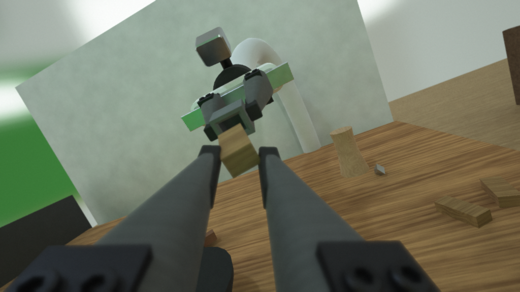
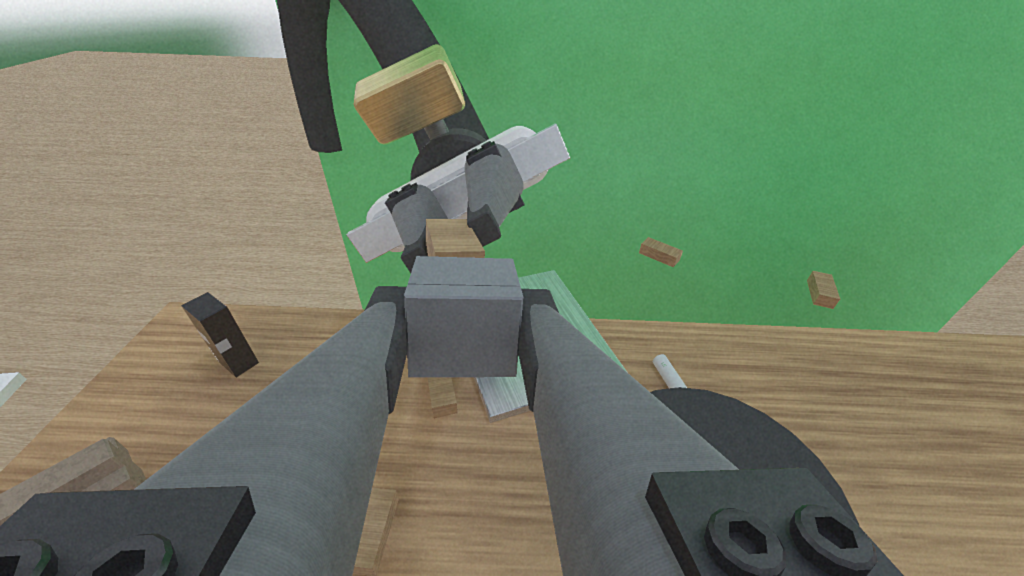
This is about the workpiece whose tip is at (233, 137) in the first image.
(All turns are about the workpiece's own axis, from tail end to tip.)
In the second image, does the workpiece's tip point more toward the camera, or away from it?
Toward

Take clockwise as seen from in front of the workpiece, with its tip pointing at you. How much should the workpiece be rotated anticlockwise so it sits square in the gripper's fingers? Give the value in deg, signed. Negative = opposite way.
30.7

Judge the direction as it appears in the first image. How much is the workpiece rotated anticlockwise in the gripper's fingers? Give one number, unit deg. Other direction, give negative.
30.7
